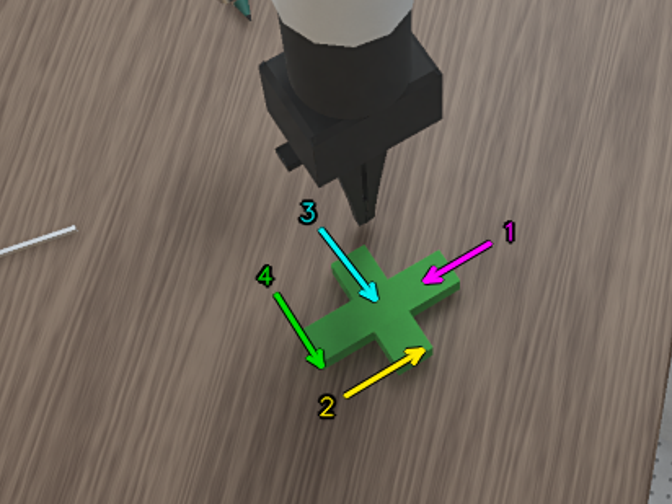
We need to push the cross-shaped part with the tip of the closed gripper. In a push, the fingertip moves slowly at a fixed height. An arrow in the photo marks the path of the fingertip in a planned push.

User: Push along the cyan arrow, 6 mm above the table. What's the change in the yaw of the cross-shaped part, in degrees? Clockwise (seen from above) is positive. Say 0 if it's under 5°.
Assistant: 0
